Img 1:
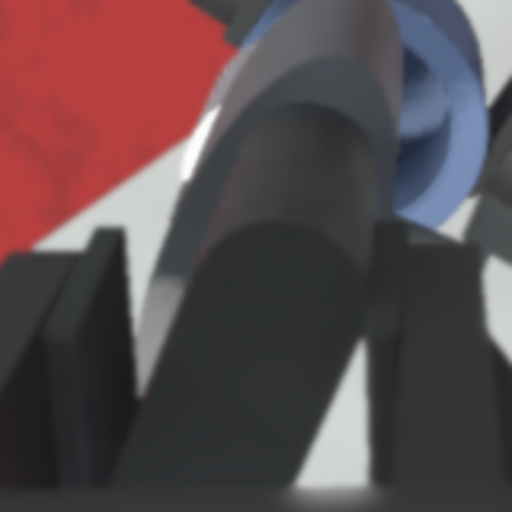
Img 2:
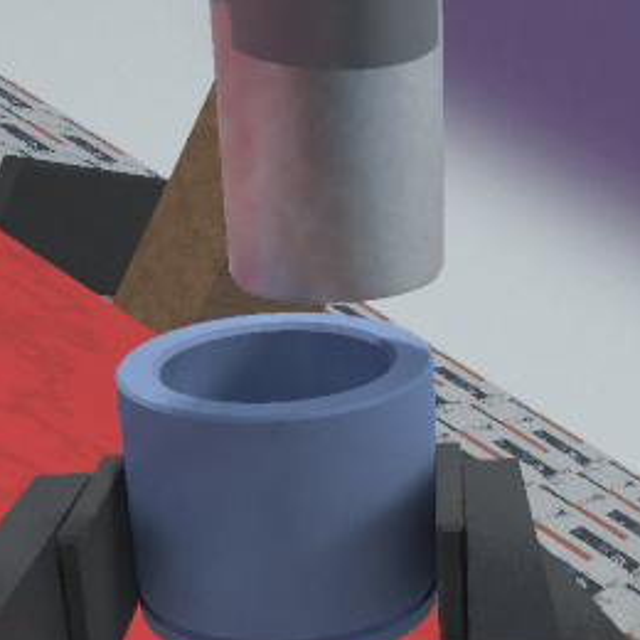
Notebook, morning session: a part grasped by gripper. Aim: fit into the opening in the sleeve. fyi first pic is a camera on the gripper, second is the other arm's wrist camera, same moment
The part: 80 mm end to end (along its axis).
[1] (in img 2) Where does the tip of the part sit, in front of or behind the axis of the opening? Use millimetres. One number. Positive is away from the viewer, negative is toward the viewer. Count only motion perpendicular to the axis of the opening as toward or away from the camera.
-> -0.4
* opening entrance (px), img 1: (353, 130)
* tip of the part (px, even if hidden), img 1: (300, 119)
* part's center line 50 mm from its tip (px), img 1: (258, 287)
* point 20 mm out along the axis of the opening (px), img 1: (344, 186)
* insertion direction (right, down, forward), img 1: [0.04, -0.38, 0.92]
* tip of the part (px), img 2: (337, 273)
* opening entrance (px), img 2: (274, 359)
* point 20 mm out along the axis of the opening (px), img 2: (259, 126)
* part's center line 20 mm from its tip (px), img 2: (326, 26)
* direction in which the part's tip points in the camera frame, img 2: [0.04, 0.89, 0.46]
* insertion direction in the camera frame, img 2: [0.04, 0.89, 0.46]
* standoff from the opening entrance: 7.5 mm
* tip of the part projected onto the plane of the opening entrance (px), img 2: (340, 357)
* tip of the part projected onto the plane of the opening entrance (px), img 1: (305, 100)
